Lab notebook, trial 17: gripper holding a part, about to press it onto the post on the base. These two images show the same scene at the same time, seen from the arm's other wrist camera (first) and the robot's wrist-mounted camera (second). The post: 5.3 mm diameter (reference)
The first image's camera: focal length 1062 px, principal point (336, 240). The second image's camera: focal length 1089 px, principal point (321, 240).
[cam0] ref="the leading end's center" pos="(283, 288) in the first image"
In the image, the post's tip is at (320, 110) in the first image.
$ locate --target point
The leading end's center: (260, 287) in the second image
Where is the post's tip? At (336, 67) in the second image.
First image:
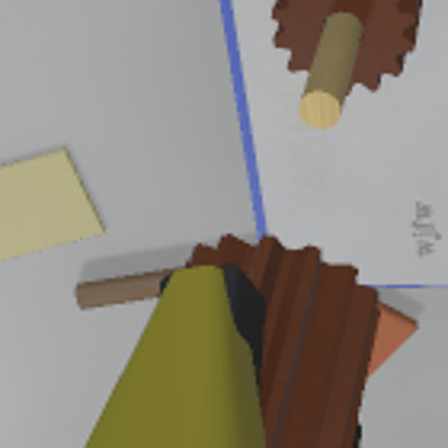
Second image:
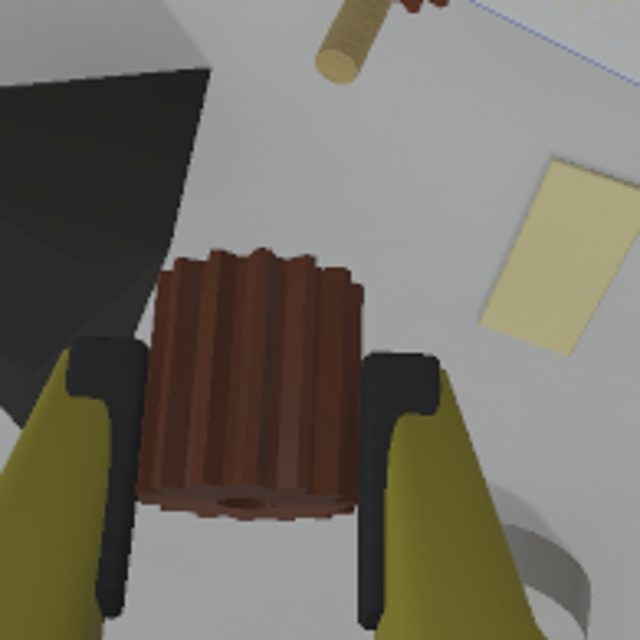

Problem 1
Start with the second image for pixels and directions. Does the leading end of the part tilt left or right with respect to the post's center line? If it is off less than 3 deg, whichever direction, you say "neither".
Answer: Left
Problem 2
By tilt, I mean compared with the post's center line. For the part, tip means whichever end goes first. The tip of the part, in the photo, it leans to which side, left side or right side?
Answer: left
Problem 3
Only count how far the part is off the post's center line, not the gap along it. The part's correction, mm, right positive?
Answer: -3.0 mm
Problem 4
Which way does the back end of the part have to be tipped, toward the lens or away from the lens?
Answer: Toward the lens
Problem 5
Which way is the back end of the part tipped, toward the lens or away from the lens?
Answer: Away from the lens
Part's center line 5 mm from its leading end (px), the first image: (271, 331)
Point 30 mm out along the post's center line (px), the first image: (276, 262)
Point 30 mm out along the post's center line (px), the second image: (233, 273)
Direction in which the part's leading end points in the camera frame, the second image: [0.04, -0.92, 0.39]
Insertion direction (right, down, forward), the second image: [0.35, -0.77, 0.54]
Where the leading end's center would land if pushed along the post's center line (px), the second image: (361, 76)
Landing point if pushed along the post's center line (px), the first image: (326, 131)
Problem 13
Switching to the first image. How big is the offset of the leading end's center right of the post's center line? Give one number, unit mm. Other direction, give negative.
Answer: 1.4
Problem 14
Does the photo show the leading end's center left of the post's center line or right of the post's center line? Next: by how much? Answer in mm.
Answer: Right, 1.4 mm
